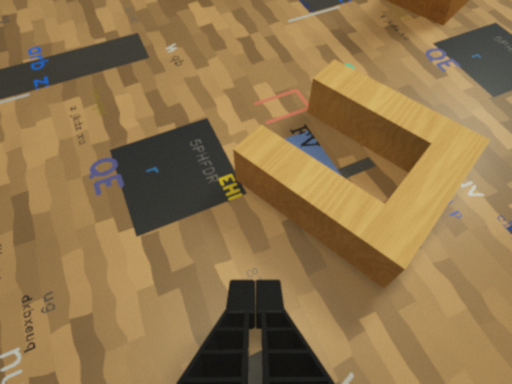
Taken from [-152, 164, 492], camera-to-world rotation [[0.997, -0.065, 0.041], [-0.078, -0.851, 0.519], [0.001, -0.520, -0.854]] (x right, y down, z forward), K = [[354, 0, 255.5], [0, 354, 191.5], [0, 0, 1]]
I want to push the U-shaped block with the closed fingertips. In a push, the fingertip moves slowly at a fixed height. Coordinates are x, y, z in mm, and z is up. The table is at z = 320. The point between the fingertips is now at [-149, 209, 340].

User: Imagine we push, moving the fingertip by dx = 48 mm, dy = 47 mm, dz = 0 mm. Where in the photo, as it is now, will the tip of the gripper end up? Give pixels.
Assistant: [343, 187]

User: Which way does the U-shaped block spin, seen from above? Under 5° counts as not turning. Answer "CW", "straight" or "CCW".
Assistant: straight
